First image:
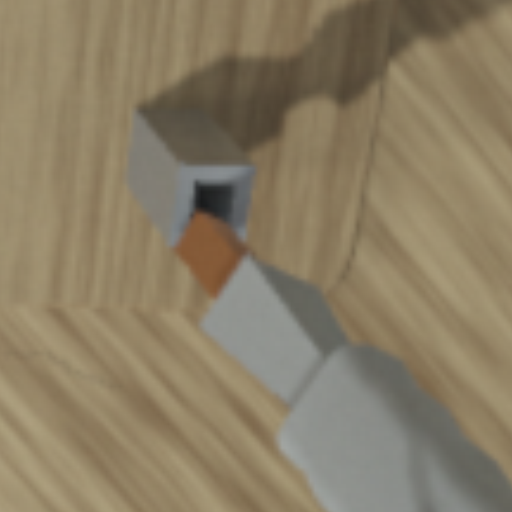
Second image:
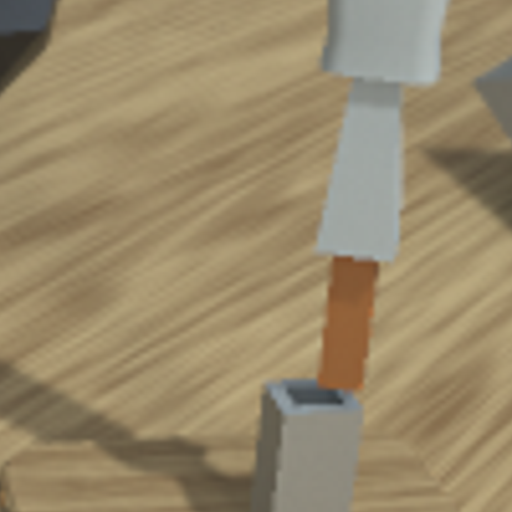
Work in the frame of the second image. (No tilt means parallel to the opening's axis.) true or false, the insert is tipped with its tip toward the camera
true

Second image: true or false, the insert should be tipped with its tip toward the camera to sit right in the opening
false

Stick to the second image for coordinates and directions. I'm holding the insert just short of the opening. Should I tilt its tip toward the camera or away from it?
Away from the camera.

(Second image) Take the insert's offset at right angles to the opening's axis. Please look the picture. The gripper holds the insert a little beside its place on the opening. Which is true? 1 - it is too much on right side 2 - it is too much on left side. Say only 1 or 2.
1

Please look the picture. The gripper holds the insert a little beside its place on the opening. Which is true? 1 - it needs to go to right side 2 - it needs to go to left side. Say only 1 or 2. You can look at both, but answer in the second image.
2

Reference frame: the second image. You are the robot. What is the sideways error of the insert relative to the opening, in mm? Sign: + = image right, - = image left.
+2 mm

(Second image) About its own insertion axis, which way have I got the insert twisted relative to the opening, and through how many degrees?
Clockwise, through 25 degrees.

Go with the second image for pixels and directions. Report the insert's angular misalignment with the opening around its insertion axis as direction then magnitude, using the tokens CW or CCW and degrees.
CW 25

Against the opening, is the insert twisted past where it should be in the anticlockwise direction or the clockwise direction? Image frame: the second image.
clockwise
